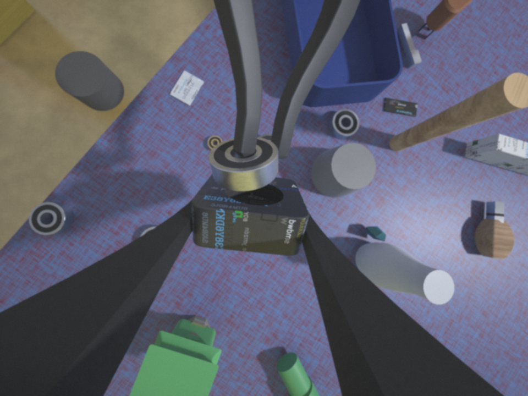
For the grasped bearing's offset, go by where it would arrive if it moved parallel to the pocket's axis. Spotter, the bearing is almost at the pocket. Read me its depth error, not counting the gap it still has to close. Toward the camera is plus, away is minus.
+4.8 mm
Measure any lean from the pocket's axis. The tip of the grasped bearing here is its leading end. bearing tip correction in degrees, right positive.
-10
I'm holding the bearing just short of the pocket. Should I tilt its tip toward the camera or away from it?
Toward the camera.
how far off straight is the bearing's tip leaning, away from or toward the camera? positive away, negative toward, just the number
+18°
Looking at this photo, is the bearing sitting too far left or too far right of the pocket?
It's sitting too far left.
